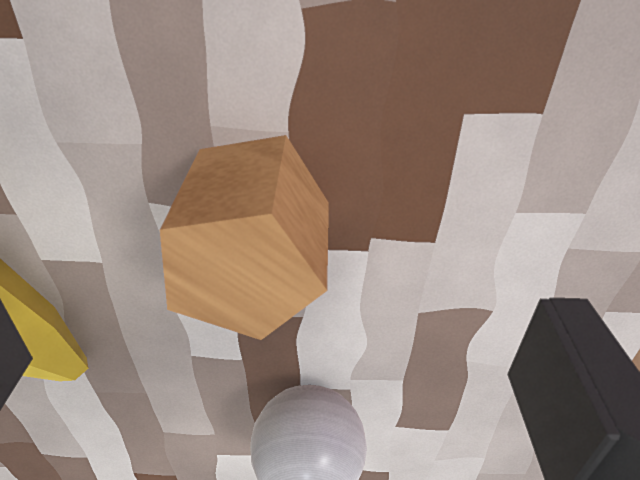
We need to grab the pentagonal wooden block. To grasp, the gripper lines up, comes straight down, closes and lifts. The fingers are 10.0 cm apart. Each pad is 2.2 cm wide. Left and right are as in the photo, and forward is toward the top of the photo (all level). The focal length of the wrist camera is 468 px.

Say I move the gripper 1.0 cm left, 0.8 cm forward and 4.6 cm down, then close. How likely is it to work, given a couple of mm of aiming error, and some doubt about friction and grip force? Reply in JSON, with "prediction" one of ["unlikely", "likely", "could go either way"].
{"prediction": "likely"}

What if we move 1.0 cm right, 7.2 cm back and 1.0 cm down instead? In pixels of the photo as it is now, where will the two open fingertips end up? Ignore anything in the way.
(157, 458) and (481, 469)

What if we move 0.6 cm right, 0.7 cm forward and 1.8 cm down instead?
(74, 239) and (532, 254)

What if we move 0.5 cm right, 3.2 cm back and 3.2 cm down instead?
(131, 315) and (474, 326)

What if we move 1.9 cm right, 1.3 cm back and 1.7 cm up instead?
(96, 440) and (638, 458)
